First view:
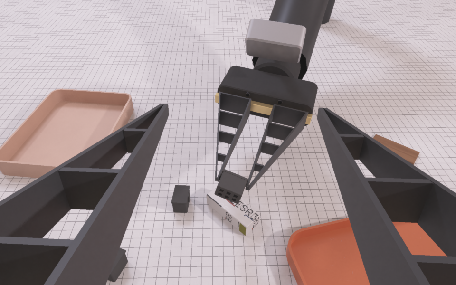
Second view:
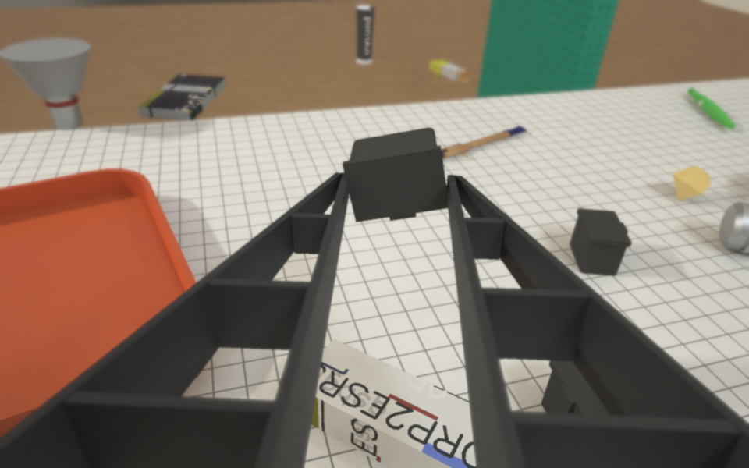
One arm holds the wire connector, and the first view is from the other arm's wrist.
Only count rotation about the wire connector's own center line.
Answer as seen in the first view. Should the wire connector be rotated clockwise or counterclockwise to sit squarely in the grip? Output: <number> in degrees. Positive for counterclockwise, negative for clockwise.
+11
